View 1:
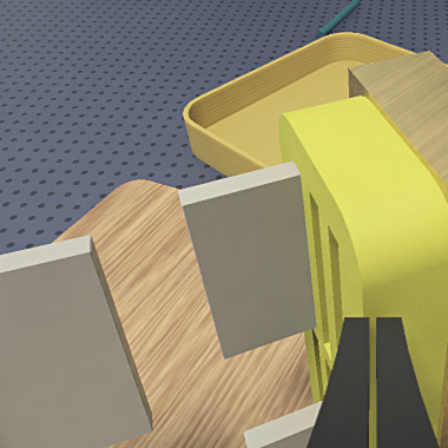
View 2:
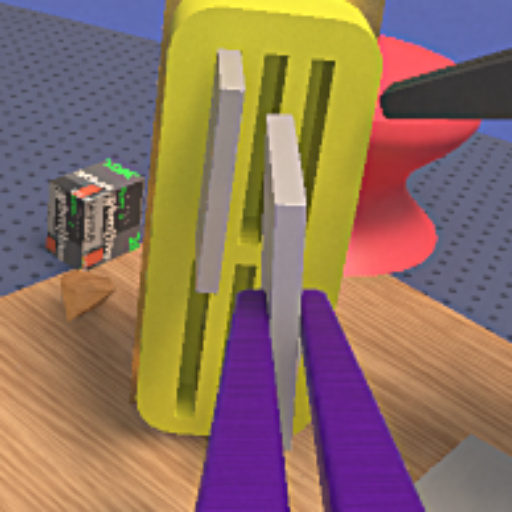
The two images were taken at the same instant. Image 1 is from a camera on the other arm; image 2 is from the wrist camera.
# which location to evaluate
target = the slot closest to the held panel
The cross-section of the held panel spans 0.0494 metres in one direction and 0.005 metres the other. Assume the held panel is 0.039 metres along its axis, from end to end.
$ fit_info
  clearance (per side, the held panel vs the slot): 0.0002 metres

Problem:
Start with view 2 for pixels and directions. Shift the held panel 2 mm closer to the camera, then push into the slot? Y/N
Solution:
No. That move goes the wrong way. Tilt the held panel's back end 2° farther from the camera, pivoting on its leading end. Turn it 6° clockwise, as seen from its back end. Move the held panel 2 mm farther from the camera. Then guide it straight in.

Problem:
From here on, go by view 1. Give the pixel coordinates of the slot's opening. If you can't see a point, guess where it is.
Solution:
[321, 284]

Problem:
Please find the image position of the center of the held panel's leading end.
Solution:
[125, 342]

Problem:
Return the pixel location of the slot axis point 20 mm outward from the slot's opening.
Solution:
[230, 314]

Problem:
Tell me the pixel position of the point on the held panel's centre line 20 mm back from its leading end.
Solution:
[10, 374]

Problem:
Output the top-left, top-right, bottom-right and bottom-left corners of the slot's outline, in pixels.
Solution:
[309, 190], [318, 206], [331, 361], [323, 344]

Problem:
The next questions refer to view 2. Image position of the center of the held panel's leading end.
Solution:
[275, 230]

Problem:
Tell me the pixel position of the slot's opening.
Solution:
[262, 154]

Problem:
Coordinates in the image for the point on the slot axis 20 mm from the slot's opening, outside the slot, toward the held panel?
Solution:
[267, 193]

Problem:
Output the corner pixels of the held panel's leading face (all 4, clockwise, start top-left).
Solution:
[266, 114], [292, 115], [282, 334], [258, 334]

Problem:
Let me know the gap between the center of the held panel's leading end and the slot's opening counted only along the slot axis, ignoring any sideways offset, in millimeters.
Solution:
40 mm

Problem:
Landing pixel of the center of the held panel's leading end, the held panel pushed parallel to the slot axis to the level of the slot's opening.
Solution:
[263, 147]

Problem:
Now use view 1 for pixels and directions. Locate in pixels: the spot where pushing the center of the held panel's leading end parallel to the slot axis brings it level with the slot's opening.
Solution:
[320, 278]
